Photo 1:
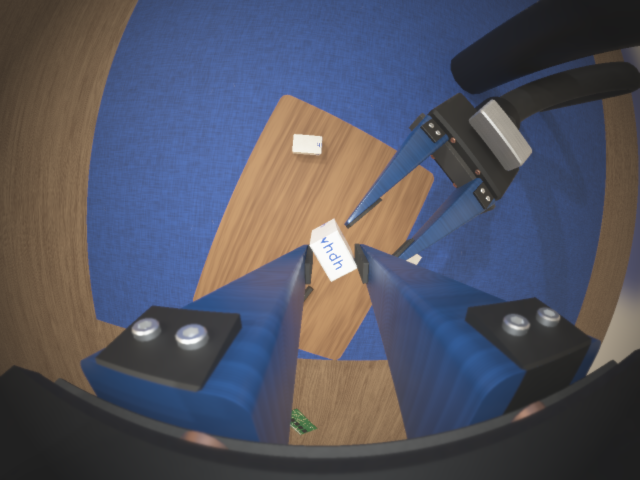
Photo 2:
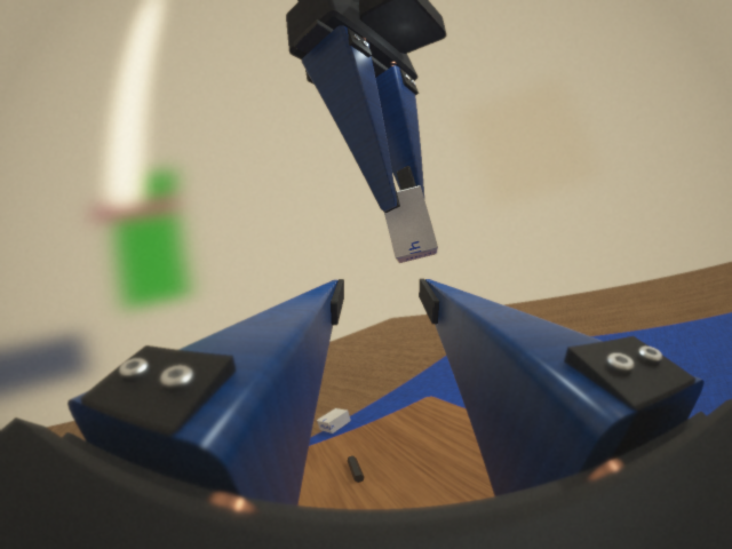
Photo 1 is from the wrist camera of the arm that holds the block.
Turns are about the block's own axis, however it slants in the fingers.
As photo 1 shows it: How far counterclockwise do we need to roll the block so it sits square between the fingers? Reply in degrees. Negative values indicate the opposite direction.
-29
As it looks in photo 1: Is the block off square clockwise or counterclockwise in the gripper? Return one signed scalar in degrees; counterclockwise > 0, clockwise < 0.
29
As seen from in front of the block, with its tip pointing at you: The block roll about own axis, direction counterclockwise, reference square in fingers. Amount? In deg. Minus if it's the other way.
-29
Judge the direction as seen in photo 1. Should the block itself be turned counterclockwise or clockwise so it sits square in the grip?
clockwise
